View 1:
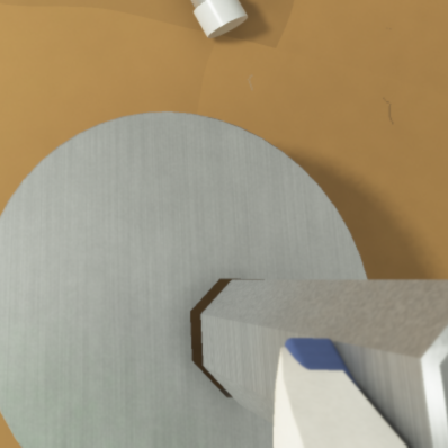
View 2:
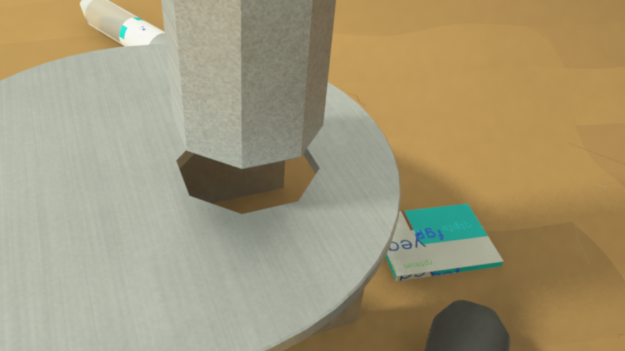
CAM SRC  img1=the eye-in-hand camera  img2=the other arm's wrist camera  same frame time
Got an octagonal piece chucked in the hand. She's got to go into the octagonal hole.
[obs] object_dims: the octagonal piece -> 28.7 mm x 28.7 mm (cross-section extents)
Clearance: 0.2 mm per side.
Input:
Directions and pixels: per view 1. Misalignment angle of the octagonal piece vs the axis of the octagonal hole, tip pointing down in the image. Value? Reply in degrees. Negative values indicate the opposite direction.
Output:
0.0
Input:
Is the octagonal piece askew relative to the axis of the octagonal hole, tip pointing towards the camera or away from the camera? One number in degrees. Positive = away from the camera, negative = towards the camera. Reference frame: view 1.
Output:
0.0
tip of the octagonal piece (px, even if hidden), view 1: (258, 340)
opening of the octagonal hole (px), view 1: (246, 337)
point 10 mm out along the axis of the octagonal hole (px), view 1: (257, 340)
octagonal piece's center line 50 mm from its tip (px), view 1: (342, 362)
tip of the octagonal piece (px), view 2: (248, 125)
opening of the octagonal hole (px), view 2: (248, 164)
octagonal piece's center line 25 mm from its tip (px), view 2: (248, 13)
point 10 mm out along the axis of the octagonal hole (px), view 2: (248, 127)
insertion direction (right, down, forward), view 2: [-0.07, 0.76, 0.64]
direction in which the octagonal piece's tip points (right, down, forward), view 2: [-0.07, 0.76, 0.64]
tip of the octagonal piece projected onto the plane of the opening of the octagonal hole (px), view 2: (248, 164)
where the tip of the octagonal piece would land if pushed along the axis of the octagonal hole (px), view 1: (246, 337)
